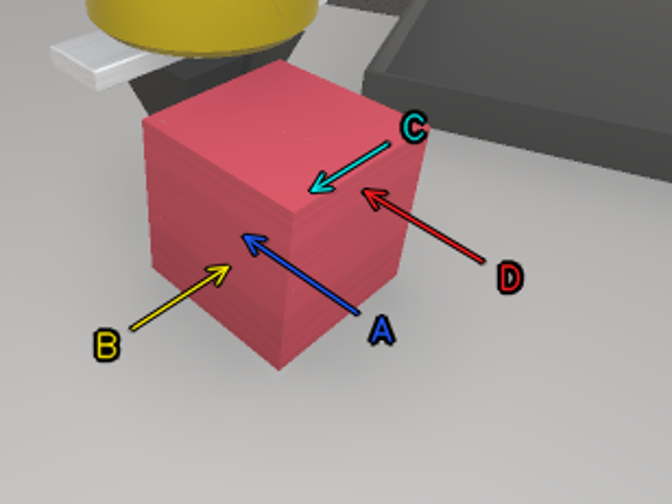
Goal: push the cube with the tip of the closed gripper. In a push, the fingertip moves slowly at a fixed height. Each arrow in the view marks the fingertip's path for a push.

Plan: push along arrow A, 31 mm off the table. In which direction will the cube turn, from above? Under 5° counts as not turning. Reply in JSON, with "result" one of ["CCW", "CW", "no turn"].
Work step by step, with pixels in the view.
The push goes from [357, 313] to [245, 236].
In the view, it goes mostly left.
The center of mass is at [279, 203]. Projected to the push's height, it's at [281, 180].
The push's line passes below the center of mass.
Pushing left, below the center of mass, turns it clockwise.
Answer: {"result": "CW"}
